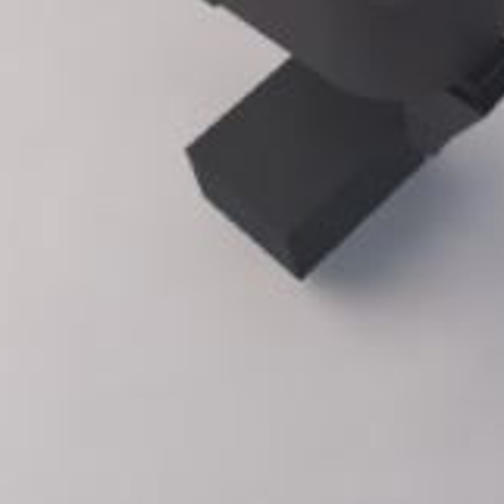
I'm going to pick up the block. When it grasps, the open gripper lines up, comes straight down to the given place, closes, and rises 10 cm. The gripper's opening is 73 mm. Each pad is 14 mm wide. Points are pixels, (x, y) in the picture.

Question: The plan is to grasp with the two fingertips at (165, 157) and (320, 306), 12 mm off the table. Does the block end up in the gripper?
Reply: Yes.
